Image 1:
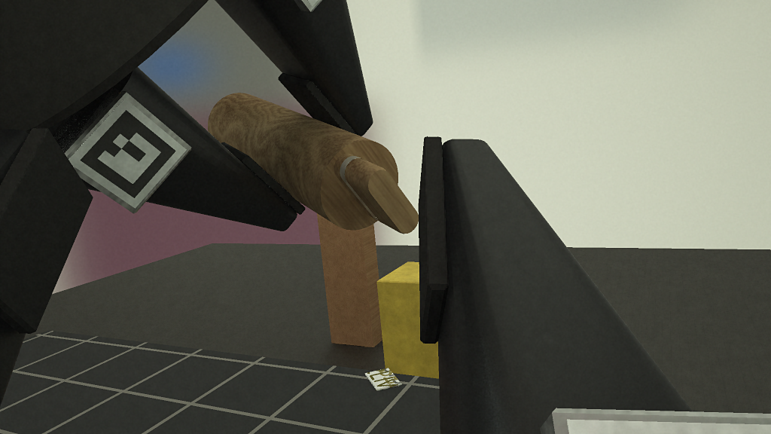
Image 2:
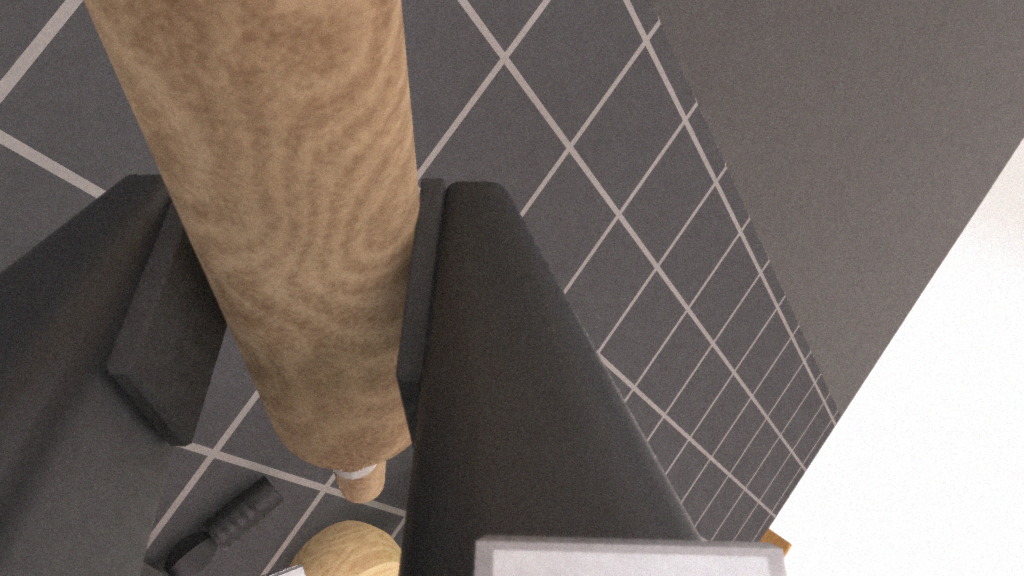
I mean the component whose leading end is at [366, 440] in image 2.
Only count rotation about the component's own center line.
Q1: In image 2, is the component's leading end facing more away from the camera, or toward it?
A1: Away
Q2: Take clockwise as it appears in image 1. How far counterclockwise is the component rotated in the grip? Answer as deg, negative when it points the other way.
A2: -4.2
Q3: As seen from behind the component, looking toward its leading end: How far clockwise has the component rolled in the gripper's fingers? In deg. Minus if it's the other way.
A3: -4.2
